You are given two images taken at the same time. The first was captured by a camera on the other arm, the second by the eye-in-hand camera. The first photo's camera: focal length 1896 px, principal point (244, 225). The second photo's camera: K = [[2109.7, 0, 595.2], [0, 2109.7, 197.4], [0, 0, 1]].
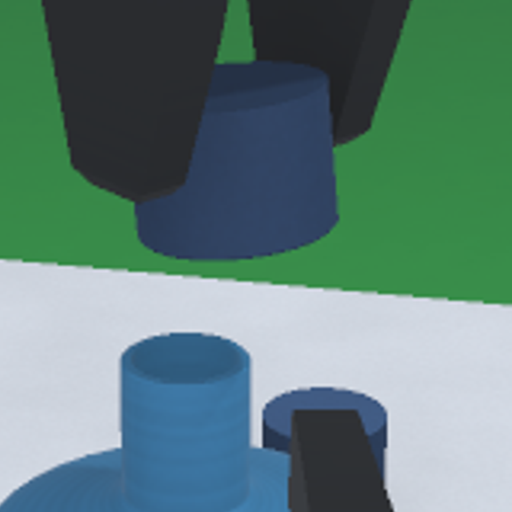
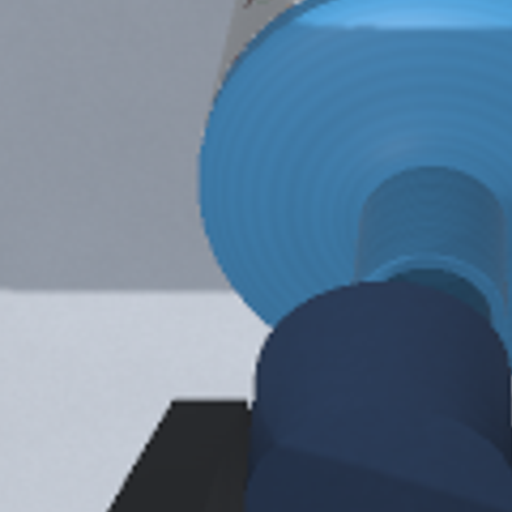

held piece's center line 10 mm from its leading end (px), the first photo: (227, 114)
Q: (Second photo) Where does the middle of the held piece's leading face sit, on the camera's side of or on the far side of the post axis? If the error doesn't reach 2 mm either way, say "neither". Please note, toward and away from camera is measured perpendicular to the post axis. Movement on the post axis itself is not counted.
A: camera's side
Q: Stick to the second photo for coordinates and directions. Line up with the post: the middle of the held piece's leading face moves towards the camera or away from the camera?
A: away
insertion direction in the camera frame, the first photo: [0.00, 0.94, 0.35]
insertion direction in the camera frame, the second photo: [-0.04, -0.51, 0.86]
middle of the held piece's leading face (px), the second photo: (384, 377)
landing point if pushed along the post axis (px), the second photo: (392, 275)
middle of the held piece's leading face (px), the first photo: (238, 228)
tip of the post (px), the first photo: (185, 357)
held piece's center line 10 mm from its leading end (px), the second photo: (383, 482)
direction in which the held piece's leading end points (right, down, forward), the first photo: [0.09, 0.95, 0.31]
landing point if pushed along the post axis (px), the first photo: (238, 363)
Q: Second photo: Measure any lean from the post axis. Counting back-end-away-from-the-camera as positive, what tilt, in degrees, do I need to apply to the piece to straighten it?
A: -5 degrees
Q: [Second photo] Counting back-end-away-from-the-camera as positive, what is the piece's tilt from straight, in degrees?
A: 5 degrees
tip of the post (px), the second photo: (428, 322)
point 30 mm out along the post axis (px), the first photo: (182, 23)
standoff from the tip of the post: 13 mm
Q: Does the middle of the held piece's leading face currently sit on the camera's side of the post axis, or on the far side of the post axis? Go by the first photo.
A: camera's side
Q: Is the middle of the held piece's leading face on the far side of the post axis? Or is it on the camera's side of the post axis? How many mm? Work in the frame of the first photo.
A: 1 mm to the camera's side
